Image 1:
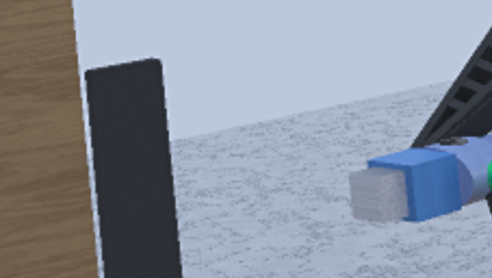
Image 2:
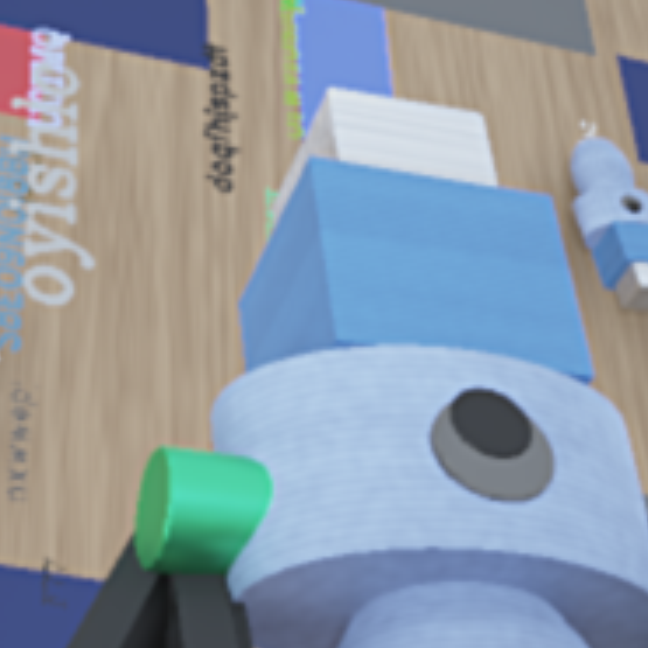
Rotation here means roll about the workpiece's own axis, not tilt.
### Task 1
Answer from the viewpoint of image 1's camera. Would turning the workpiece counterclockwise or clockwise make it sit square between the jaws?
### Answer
Clockwise
